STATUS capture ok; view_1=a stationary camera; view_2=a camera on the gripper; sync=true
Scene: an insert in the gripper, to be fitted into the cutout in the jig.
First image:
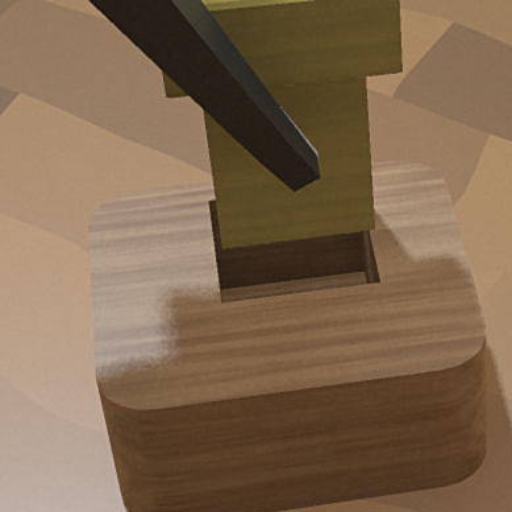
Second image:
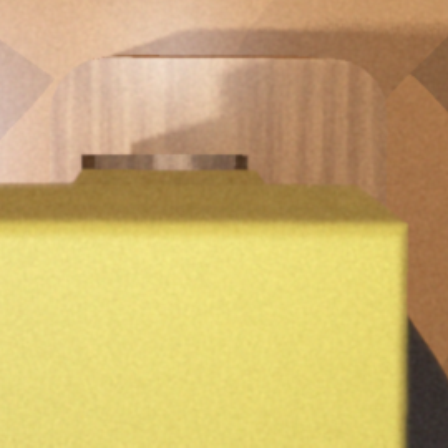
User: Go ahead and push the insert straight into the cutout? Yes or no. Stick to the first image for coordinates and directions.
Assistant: Yes. It's lined up and straight, so slide it straight in.

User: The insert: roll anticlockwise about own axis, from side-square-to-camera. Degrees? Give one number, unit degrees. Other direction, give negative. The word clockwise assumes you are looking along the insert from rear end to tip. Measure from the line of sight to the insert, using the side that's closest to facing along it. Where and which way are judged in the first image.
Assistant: 3
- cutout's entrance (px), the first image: [292, 240]
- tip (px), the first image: [291, 194]
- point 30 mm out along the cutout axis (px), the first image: [282, 136]
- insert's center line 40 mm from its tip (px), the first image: [276, 45]
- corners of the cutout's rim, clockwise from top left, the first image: [208, 200], [358, 182], [380, 282], [221, 303]
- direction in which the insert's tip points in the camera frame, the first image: [-0.02, 0.72, 0.69]
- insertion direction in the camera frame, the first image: [-0.03, 0.72, 0.69]
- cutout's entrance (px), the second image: [164, 237]
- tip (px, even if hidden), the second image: [168, 254]
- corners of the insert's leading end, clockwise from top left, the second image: [89, 174], [249, 175], [247, 334], [88, 333]
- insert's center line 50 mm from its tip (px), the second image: [167, 382]
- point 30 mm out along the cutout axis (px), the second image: [163, 286]
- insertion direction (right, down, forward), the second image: [-0.01, -0.01, 1.00]
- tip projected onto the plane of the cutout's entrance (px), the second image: [168, 234]
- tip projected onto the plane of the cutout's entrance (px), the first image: [295, 242]

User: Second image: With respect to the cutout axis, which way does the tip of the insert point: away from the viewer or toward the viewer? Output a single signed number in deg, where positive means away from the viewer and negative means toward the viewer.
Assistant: 0

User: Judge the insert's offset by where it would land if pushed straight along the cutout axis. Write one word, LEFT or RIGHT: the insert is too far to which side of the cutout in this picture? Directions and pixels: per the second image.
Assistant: RIGHT

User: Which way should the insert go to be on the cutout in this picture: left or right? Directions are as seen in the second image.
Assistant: left
